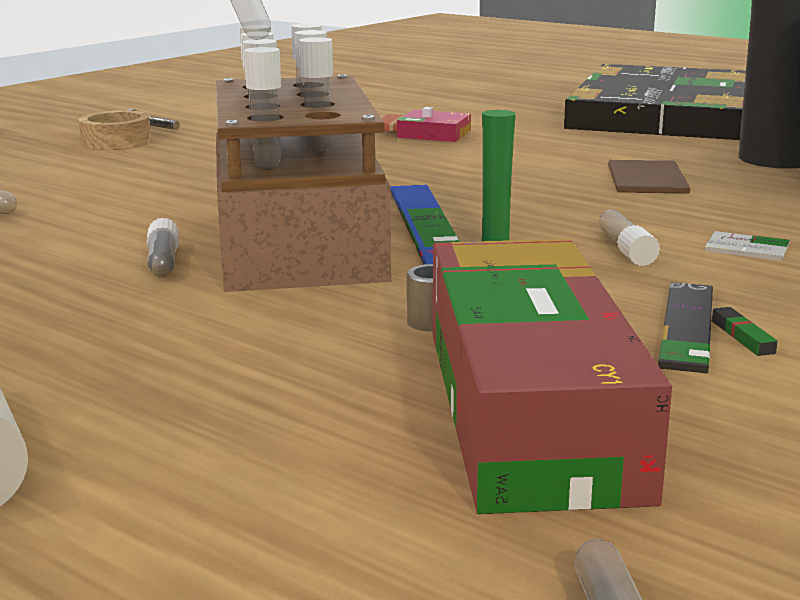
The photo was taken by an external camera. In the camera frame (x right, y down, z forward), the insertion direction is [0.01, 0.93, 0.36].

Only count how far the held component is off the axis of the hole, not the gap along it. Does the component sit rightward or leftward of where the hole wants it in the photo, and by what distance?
Leftward, 21.6 mm
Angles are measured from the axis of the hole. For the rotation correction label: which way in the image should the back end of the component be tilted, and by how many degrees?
Right, 22°
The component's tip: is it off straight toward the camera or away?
Away, by 4°.
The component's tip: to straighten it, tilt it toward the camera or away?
Toward, by 4°.
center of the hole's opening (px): (322, 115)
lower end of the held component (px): (262, 38)
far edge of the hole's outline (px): (322, 111)
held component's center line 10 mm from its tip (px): (251, 13)
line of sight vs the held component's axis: 80 degrees
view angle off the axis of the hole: 78 degrees
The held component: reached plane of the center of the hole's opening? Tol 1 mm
no
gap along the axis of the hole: 29.8 mm
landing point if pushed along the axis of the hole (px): (266, 116)
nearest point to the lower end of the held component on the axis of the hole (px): (320, 37)
